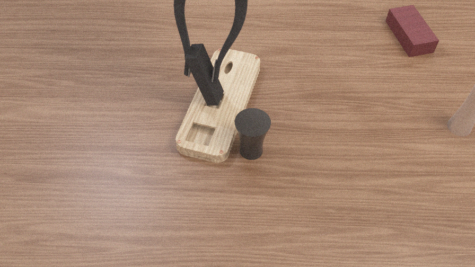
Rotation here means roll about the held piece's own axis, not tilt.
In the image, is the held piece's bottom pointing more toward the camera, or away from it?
Away
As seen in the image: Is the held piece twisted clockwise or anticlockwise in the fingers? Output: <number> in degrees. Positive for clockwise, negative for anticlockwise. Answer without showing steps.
+7
